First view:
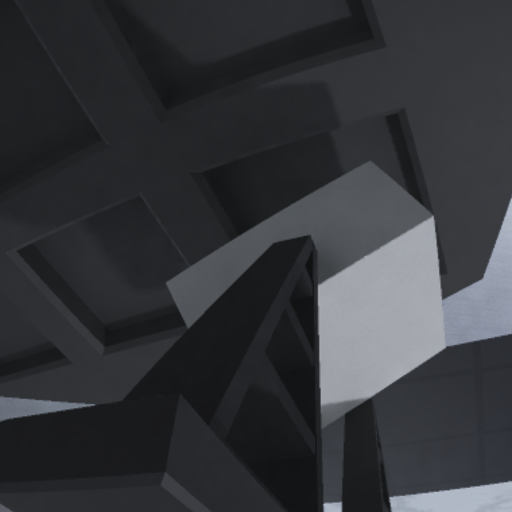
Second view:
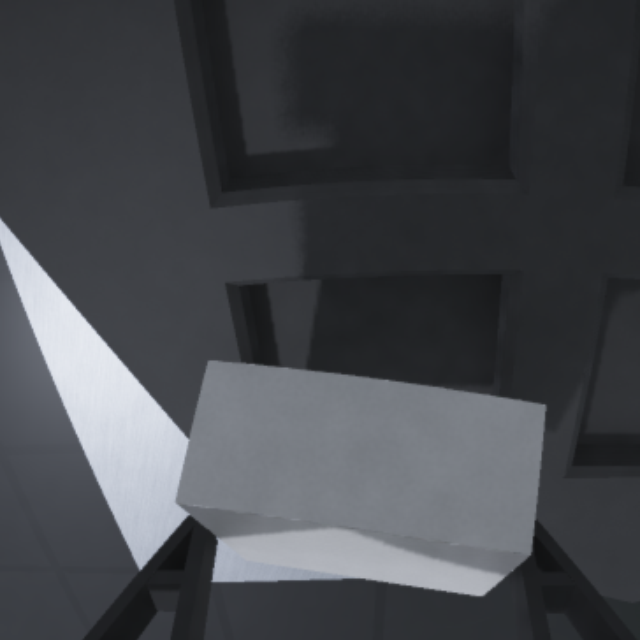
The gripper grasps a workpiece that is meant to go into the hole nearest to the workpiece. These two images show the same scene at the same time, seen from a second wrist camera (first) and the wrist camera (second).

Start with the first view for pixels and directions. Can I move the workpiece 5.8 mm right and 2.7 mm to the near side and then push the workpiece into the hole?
No. Tilt the workpiece's rear end 30.4° left, pivoting on its leading end. Twist it 3.5° counterclockwise, as seen from its rear end. Then make that move, and slide it straight in.
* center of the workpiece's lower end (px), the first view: [301, 288]
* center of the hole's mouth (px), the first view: [328, 224]
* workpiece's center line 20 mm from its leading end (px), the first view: [345, 346]
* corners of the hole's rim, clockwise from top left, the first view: [200, 176], [398, 116], [440, 270], [277, 306]
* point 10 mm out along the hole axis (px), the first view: [328, 248]
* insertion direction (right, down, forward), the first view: [0.00, -0.79, 0.61]
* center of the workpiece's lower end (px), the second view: [377, 435]
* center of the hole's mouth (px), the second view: [379, 389]
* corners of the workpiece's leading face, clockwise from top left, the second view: [208, 359], [546, 404], [495, 492], [265, 459]
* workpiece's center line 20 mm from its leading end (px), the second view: [358, 549]
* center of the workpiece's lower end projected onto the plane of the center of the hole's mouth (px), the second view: [376, 363]
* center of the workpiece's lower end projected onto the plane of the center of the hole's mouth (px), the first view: [305, 231]
